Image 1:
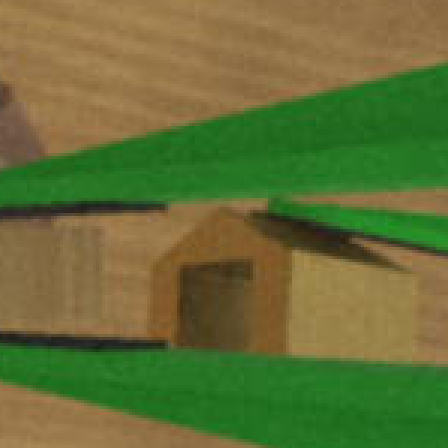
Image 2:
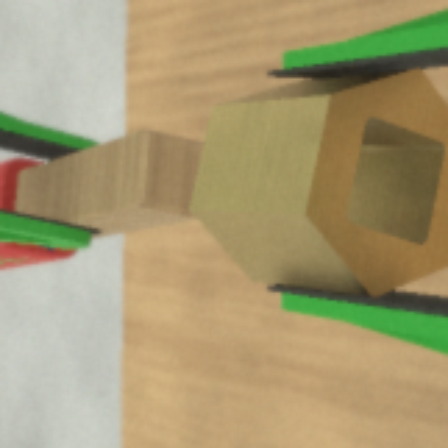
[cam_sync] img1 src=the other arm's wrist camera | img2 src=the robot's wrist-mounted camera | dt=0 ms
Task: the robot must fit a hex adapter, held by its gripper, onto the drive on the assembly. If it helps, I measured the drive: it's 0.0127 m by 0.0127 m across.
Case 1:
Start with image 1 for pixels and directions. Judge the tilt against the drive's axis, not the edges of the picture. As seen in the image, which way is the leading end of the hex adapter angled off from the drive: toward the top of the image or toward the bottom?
top

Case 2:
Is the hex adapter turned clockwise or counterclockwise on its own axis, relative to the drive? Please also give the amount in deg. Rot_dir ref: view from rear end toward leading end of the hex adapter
Clockwise, 4°

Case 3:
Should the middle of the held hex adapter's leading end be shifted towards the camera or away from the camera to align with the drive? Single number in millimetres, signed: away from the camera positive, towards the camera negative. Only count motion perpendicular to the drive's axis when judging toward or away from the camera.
-0.6
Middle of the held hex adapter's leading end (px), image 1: (213, 306)
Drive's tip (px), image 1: (75, 274)
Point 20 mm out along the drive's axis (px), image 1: (190, 274)
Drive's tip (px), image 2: (175, 173)
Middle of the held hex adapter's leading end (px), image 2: (272, 180)
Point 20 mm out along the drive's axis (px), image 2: (251, 153)
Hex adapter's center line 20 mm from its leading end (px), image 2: (369, 181)
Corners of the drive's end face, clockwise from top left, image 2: (149, 133), (206, 146), (201, 212), (143, 200)
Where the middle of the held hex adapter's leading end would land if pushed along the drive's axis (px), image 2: (176, 202)
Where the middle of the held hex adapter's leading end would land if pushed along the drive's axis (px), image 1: (73, 308)

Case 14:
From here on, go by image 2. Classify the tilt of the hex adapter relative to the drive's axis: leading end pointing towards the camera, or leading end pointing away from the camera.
Away

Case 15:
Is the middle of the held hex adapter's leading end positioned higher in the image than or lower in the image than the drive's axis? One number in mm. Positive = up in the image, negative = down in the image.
-4.5

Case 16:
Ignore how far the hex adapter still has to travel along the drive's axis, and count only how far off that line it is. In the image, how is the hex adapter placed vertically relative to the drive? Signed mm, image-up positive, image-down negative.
-4.5 mm
